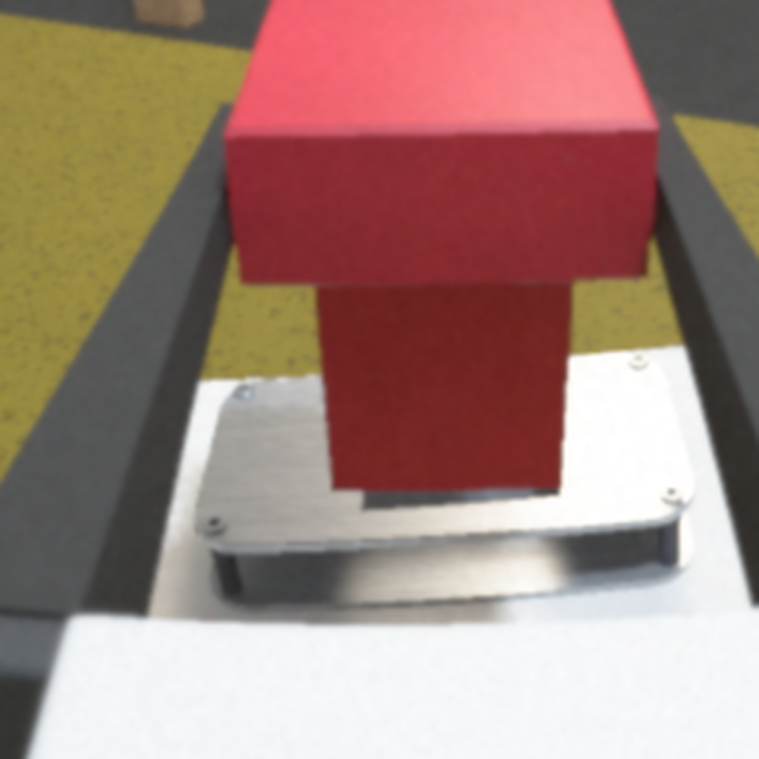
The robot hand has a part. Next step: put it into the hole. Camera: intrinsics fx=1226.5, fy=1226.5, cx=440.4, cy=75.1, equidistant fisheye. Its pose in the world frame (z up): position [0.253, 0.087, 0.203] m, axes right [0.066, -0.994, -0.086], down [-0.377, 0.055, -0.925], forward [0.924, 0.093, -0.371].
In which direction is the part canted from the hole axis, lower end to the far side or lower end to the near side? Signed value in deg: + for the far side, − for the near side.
1.6
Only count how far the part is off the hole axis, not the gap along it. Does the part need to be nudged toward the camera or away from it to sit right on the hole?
Away from it
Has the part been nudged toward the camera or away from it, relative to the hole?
Toward it
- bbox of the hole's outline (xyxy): [360, 432, 562, 511]
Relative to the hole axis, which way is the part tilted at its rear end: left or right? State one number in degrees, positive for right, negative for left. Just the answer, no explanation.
4.0
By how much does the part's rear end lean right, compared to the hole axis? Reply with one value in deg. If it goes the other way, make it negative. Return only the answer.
4.0
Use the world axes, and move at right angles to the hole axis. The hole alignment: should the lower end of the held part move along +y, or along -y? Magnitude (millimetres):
+y, 1 mm
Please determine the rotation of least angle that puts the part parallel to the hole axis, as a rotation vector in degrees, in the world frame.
[-4, 1, 0]
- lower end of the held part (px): (446, 457)
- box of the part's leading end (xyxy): [339, 423, 555, 492]
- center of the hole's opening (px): (460, 471)
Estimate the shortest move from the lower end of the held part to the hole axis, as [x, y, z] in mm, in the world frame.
[26.1, 0.9, 0.0]
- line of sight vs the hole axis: 49.7°
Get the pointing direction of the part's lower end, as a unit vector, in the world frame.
[0.02, 0.07, -1.00]
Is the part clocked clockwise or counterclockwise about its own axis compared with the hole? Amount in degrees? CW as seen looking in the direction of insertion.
0.0°
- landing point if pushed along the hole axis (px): (458, 558)
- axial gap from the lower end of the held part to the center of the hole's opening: 26 mm
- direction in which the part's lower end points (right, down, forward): [0.02, 0.92, 0.39]
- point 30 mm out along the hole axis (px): (448, 354)
